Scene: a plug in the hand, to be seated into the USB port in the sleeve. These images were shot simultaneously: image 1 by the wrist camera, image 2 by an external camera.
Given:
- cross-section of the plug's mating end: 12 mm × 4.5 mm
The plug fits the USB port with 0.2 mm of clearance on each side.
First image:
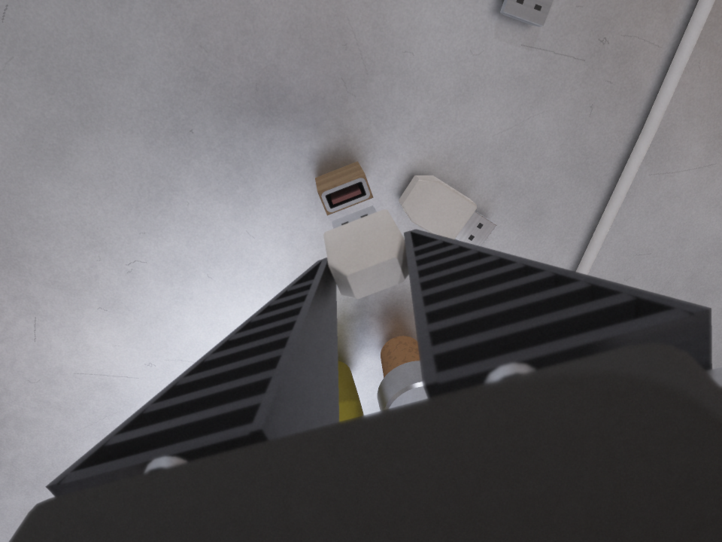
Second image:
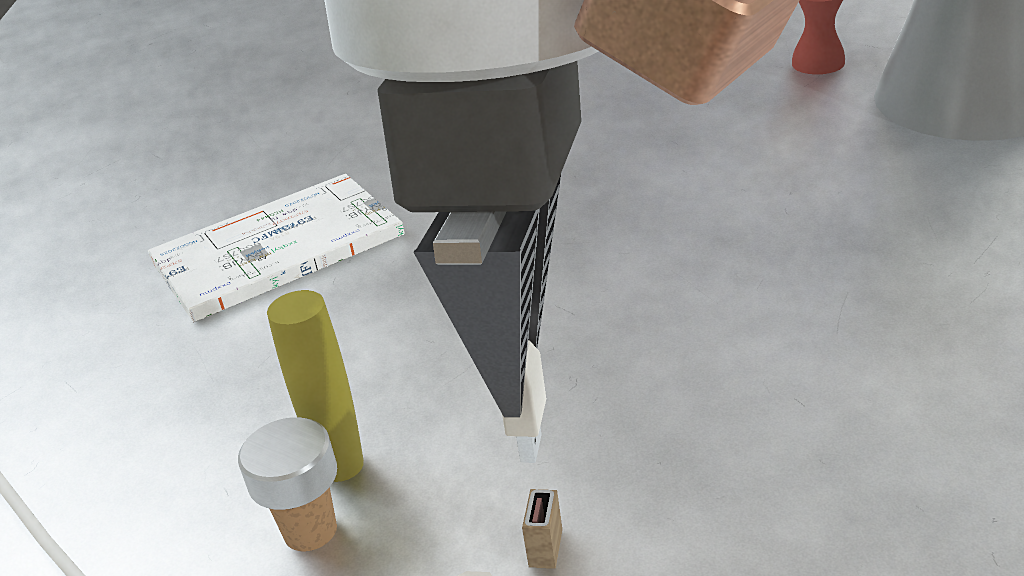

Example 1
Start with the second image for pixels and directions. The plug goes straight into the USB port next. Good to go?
Yes. It's lined up and straight, so slide it straight in.

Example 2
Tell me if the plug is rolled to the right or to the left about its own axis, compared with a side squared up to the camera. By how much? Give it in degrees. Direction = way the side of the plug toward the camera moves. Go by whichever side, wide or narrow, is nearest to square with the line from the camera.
Left, 15°
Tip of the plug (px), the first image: [355, 220]
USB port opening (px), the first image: [345, 195]
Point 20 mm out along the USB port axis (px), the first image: [353, 215]
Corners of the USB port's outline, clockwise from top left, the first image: [324, 195], [361, 181], [366, 195], [330, 209]
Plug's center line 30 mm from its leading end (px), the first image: [371, 267]
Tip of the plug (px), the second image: [531, 448]
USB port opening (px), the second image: [539, 507]
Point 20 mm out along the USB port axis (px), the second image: [532, 459]
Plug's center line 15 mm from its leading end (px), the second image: [525, 409]
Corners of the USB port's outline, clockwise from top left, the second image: [534, 492], [550, 493], [544, 523], [528, 522]
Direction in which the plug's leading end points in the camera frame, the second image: [0.12, 0.82, 0.57]
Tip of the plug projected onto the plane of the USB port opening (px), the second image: [540, 507]
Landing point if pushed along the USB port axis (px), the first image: [345, 194]
